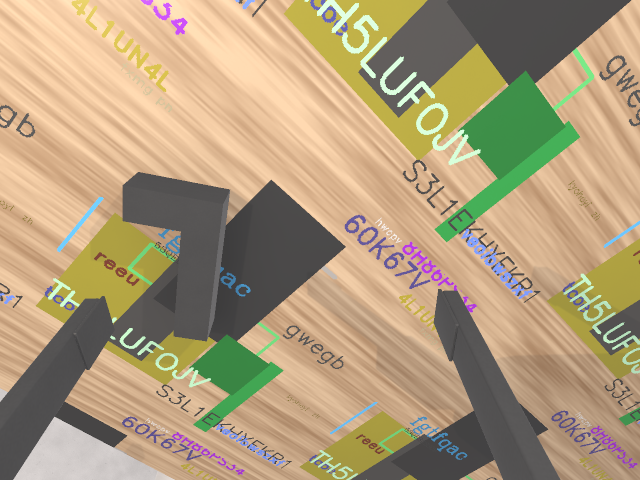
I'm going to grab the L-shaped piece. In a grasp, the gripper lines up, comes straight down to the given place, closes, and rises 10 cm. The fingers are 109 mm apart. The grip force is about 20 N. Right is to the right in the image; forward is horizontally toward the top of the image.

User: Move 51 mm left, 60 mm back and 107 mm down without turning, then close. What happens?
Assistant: It's held firmly, and lifts cleanly.
